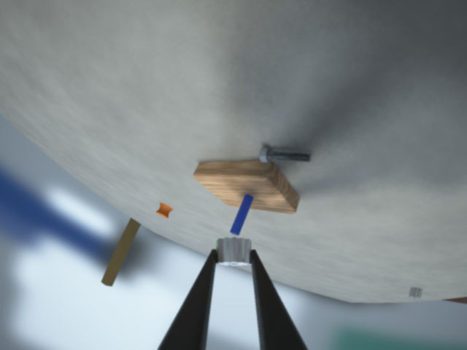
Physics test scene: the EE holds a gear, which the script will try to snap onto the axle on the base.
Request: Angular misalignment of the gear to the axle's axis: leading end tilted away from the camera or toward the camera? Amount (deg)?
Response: 3.3° away
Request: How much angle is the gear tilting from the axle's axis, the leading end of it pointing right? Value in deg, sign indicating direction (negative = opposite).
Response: -20.9
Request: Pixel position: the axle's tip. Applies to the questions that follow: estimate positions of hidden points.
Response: (234,233)
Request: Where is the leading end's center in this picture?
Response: (233,240)
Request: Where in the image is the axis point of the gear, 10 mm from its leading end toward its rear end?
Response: (233,256)
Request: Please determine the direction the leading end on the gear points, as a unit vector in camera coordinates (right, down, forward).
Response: [0.01, -0.90, 0.44]
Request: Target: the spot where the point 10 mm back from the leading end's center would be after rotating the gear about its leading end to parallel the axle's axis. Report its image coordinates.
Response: (227,255)
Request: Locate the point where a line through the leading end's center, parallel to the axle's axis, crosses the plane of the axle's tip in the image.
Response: (236,234)
